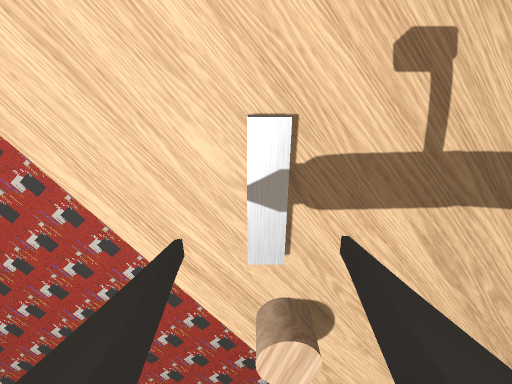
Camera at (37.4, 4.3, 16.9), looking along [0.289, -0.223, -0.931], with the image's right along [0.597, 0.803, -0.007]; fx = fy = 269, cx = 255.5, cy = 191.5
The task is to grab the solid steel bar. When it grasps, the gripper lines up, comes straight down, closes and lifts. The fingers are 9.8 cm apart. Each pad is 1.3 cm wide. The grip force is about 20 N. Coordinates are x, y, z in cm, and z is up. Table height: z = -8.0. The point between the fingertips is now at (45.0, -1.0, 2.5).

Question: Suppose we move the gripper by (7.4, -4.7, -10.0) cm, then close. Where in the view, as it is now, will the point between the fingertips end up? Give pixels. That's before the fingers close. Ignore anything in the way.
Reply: (265, 263)

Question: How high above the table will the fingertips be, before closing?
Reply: 0.5 cm

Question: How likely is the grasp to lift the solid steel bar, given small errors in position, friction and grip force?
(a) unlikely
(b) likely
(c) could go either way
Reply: a
